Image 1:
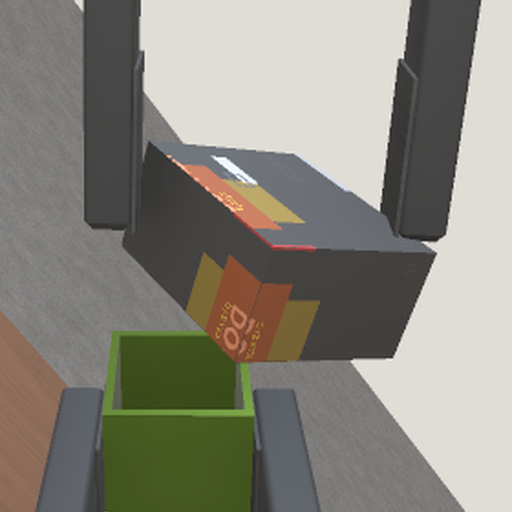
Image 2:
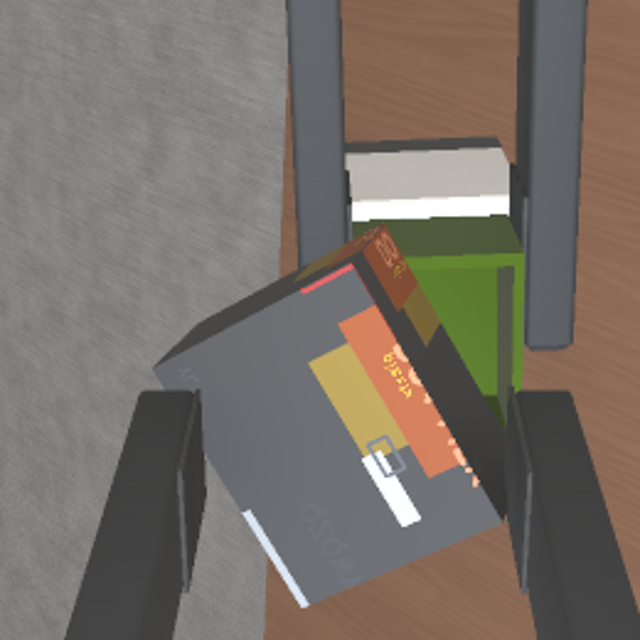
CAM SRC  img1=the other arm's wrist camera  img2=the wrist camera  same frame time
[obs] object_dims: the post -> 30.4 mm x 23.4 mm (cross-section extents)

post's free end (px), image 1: (178, 370)
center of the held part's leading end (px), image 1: (252, 301)
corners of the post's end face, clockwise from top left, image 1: (112, 331), (244, 331), (254, 415), (102, 415)
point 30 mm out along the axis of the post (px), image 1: (178, 194)
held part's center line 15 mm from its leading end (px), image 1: (282, 214)
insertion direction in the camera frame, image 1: [0.01, 0.86, 0.51]
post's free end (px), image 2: (439, 359)
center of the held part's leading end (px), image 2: (359, 392)
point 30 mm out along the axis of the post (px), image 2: (459, 446)
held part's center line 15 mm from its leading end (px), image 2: (331, 435)
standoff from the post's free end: 13 mm
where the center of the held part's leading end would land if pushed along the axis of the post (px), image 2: (356, 358)
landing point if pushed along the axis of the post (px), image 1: (250, 372)
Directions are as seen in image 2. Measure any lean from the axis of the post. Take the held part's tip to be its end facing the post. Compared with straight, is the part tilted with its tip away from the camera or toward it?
It's tilted with its tip away from the camera.
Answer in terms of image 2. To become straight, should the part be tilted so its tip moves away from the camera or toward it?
It should be tilted so its tip moves toward the camera.
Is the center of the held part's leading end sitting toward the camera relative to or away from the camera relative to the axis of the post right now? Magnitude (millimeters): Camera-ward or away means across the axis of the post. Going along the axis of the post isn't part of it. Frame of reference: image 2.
toward, 2 mm
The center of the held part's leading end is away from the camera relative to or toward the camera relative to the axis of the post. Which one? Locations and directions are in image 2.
toward
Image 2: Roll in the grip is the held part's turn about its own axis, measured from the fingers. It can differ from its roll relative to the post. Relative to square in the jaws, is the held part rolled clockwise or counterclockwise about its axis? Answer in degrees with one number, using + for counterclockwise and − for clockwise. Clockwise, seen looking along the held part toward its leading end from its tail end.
31
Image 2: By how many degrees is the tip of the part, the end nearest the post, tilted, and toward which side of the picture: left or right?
15° to the right
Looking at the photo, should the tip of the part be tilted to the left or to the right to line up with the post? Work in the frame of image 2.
To the left.
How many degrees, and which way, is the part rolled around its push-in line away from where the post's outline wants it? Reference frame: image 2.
29° counterclockwise.
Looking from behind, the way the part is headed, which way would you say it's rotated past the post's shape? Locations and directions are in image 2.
Counterclockwise.
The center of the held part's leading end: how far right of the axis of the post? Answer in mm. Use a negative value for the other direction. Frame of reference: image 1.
12
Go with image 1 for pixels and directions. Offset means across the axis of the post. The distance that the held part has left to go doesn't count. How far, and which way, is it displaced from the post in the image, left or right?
12 mm right
